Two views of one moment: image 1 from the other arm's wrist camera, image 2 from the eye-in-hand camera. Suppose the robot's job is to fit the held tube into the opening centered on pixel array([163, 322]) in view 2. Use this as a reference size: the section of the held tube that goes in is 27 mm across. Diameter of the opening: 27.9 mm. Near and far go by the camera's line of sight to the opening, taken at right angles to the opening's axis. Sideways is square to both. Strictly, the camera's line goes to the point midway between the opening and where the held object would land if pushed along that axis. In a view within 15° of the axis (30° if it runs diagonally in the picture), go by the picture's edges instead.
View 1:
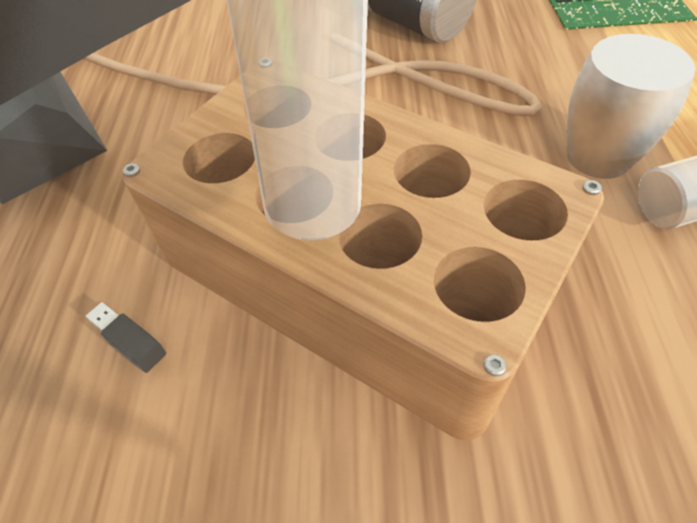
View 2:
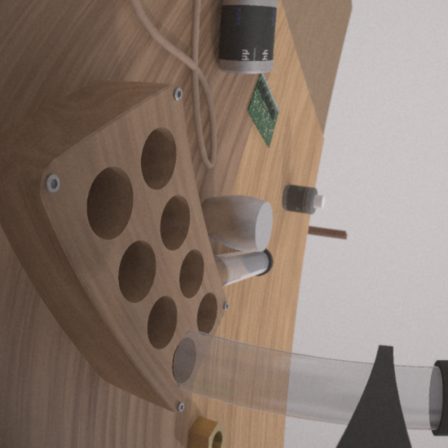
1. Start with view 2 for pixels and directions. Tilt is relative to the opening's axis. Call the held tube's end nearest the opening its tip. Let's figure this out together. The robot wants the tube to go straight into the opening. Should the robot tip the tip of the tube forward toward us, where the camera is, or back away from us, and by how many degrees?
Back away from us, 2 degrees.
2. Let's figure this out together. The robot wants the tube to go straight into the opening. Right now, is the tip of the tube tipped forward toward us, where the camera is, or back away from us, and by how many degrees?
Forward toward us, 2 degrees.
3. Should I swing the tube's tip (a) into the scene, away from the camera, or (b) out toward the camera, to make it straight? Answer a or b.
a
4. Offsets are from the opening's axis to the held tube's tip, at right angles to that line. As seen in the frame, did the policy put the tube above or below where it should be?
Below
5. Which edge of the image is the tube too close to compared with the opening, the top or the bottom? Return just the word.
bottom
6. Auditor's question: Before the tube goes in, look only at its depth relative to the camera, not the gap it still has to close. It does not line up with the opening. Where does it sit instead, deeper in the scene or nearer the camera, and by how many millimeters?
Nearer the camera, 18.2 mm
